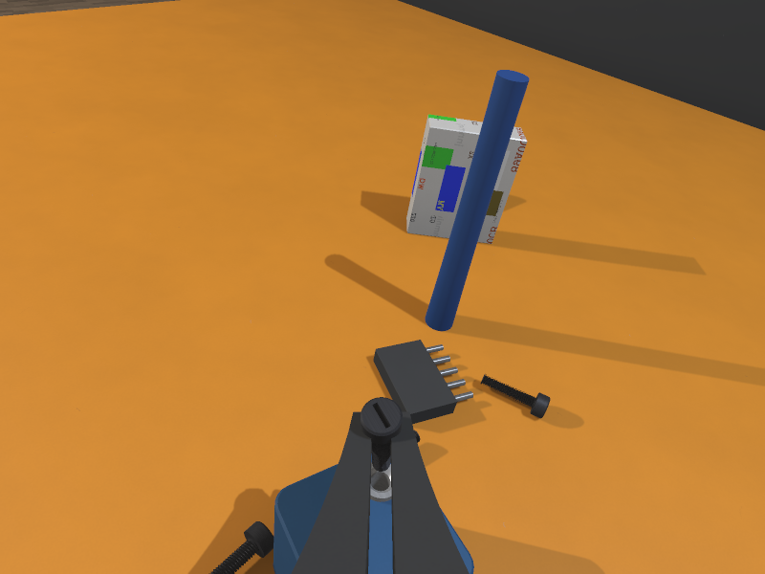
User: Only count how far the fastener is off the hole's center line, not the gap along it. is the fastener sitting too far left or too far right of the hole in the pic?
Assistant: too far left
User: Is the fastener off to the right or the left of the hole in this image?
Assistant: The left
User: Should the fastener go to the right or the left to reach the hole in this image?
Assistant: The right
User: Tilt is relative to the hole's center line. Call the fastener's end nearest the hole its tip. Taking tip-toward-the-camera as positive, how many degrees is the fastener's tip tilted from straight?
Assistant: -11 degrees
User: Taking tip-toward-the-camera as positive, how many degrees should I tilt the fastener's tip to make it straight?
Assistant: 11 degrees
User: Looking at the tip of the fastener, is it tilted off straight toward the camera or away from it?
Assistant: Away
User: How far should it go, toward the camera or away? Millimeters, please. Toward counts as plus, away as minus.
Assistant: +2.4 mm
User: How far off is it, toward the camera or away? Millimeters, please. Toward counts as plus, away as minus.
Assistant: -2.4 mm
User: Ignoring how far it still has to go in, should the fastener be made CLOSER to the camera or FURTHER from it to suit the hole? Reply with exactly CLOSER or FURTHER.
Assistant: CLOSER
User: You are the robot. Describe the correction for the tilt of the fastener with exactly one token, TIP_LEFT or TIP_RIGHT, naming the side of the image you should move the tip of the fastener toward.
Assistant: TIP_LEFT
